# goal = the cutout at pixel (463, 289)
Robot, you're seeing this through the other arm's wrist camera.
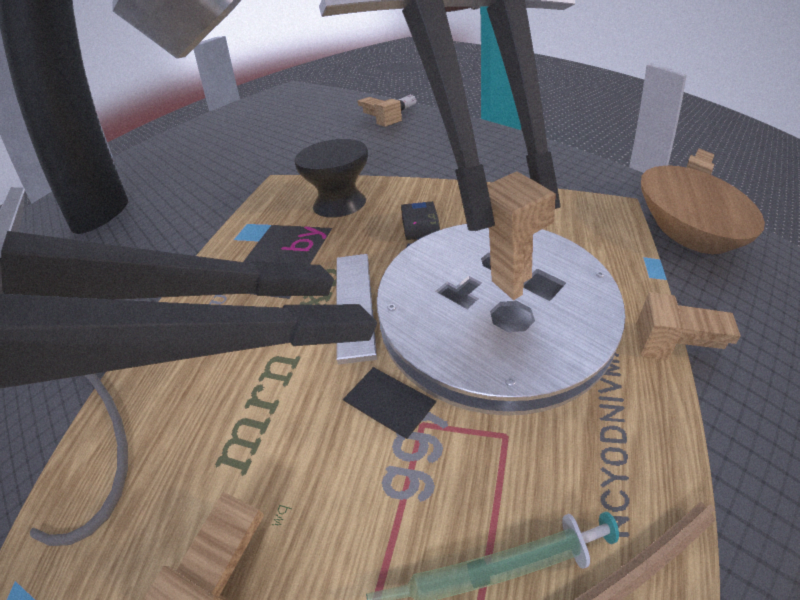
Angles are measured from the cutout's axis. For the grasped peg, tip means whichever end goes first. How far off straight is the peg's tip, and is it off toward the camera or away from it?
4°, away from the camera
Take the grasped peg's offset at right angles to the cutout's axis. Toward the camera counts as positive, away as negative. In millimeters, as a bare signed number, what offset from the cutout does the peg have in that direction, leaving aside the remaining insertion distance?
5.2
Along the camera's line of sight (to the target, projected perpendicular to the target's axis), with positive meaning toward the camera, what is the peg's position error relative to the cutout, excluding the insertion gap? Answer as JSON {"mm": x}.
{"mm": 5.2}
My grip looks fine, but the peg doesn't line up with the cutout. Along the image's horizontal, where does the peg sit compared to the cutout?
To the right of it.
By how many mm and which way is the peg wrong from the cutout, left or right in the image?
27.4 mm right
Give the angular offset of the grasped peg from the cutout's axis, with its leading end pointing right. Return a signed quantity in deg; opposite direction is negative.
5
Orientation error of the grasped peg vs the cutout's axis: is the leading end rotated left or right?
Right
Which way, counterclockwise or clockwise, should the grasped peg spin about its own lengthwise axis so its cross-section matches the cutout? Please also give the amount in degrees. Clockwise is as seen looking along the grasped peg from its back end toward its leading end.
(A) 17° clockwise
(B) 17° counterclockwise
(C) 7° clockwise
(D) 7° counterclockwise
B
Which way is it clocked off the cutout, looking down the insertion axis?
Clockwise
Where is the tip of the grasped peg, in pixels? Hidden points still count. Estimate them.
[515, 282]
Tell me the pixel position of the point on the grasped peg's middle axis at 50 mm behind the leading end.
[515, 202]
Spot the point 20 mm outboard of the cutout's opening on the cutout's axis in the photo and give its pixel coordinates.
[464, 260]
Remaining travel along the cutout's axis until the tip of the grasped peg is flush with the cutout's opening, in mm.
12.3 mm
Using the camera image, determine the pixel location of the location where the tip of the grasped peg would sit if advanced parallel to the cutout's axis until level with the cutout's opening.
[513, 300]
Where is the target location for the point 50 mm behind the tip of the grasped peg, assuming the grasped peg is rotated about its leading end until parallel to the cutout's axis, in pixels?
[525, 198]
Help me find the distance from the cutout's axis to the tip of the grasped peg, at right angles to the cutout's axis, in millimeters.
27.9 mm
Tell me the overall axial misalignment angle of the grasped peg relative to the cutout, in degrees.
7°
